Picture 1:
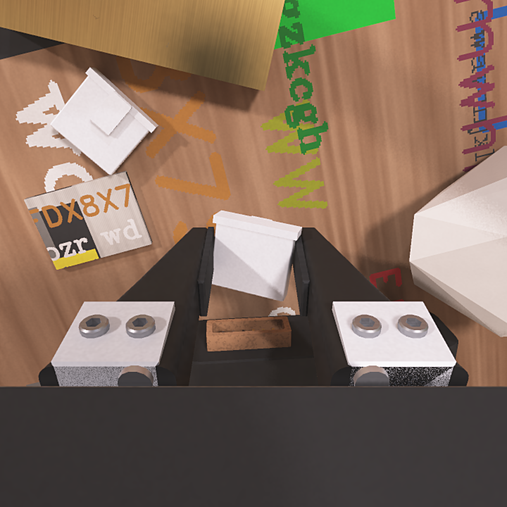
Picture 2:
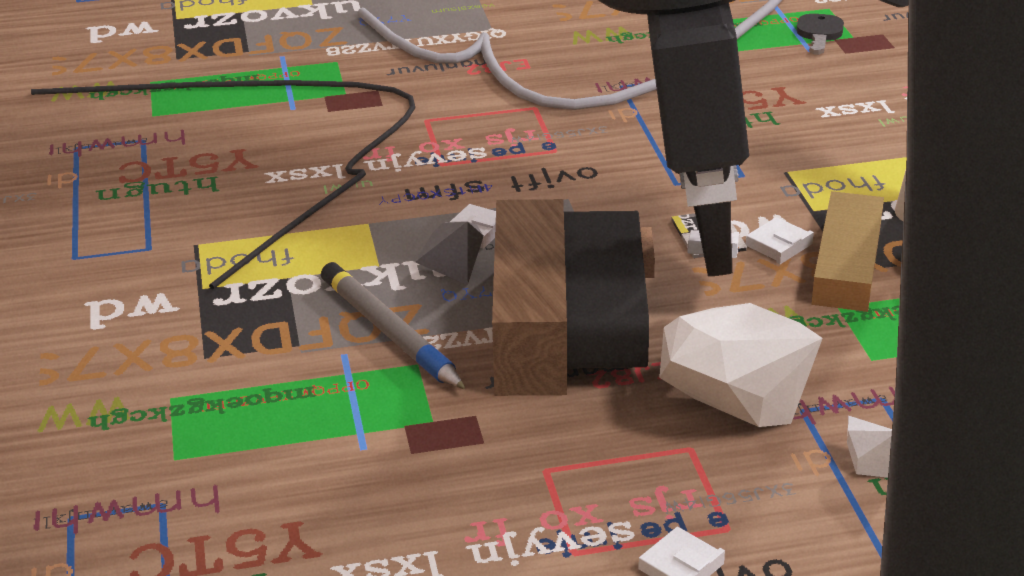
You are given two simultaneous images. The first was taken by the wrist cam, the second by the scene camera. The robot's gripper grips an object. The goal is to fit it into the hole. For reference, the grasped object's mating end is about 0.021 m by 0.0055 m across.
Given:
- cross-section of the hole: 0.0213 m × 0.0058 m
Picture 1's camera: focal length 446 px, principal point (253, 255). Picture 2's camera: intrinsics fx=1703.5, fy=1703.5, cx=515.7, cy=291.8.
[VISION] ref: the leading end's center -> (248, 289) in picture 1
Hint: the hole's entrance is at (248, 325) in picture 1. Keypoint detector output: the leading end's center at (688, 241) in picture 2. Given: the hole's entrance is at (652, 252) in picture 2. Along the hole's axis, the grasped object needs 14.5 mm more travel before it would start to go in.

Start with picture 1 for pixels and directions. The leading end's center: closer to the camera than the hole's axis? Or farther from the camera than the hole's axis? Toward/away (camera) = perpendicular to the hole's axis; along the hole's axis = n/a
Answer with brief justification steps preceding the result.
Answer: Picture 1: leading end at (248, 289), hole at (248, 325)
Picture 2: leading end at (688, 241), hole at (652, 252)
Let g be the gap along the axis, d the offset away from picture 1's camera, and s the offset to the right in picture 1
s ≈ 0.3 mm
In picture 1 it looks 10.0 mm out along the axis: 0.86 g + 0.51 d = 10.0
In picture 2 it looks -4.1 mm across the axis (down is positive): 0.87 d + 0.5 s = -4.1
Solving: g = 14.5 mm, d = -4.9 mm
Answer: Closer
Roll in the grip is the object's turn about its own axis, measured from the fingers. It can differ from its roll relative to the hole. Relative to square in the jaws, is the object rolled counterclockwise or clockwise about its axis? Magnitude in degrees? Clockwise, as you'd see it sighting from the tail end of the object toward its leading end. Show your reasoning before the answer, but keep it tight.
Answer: Across its leading end, its midline runs from (213, 280) to (285, 298)
Square in the fingers, that would run from (210, 284) to (286, 293)
So it's rolled about 16° clockwise
Answer: 16° clockwise
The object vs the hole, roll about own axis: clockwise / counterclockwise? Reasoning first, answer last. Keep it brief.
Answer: Across its leading end, its midline runs from (213, 280) to (285, 298)
Matched to the hole, that would run from (210, 286) to (285, 292)
So it's rolled about 21° clockwise
Answer: Clockwise
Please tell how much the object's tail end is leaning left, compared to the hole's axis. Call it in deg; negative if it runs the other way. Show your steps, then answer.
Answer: Leading end at (248, 289)
10 mm back along its center line: (253, 255)
If it were straight, that would be at (247, 255)
The difference has a component of 5.4 px right
At about 3.74 px/mm, that's 5.4 / 3.74 = 1.4 mm
Its tail end leans asin(1.4 / 10) = 8° that way, so its leading end points left
Answer: -8
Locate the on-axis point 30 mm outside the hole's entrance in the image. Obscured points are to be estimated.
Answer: (245, 230)
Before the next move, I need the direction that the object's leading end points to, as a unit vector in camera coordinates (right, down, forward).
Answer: [-0.13, 0.93, 0.35]
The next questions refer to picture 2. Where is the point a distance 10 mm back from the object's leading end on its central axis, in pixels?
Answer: (713, 243)
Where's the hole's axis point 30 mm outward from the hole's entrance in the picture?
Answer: (726, 251)
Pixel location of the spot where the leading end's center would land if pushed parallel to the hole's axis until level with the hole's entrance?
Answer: (653, 241)
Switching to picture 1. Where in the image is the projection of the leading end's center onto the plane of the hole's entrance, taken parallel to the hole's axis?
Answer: (249, 334)
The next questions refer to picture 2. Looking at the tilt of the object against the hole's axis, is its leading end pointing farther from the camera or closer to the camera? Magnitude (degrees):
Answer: 7° farther
